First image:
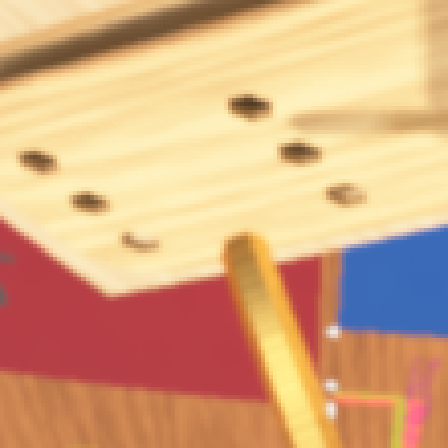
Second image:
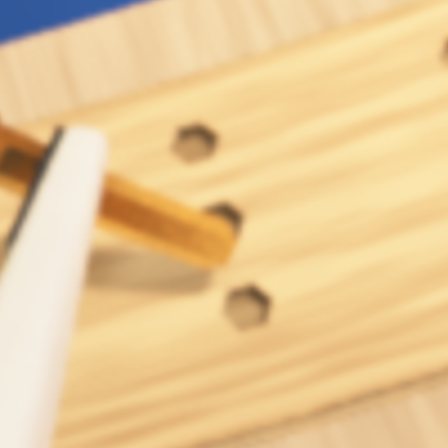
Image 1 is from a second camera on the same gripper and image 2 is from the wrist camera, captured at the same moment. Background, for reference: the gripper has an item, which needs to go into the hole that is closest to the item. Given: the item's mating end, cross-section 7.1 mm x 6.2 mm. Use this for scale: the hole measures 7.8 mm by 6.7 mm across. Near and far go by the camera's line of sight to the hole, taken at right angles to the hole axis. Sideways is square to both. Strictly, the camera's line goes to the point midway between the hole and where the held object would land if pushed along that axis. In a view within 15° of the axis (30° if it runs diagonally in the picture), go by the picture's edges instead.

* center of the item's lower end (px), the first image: [242, 244]
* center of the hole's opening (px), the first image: [250, 108]
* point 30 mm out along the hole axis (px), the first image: [232, 289]
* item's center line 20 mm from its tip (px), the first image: [281, 359]
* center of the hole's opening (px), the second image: [246, 306]
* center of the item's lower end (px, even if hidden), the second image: [216, 245]
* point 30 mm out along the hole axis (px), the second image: [199, 248]
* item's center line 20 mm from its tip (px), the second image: [125, 209]
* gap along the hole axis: 21.3 mm
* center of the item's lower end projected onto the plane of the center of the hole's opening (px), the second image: [248, 287]
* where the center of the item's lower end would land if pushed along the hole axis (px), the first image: [254, 119]
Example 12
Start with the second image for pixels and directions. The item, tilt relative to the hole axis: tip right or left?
right
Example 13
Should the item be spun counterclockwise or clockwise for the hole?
Counterclockwise
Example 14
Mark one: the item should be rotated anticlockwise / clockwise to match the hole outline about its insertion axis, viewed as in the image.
anticlockwise
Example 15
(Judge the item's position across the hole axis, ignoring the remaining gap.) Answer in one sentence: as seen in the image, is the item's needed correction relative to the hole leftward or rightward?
Its needed correction is leftward.
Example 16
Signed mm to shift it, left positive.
1.9 mm
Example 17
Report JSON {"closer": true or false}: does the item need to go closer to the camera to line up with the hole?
{"closer": true}
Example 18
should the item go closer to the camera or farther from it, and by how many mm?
closer to the camera, 2.2 mm
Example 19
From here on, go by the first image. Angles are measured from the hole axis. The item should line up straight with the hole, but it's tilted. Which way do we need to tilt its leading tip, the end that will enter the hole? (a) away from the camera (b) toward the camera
b
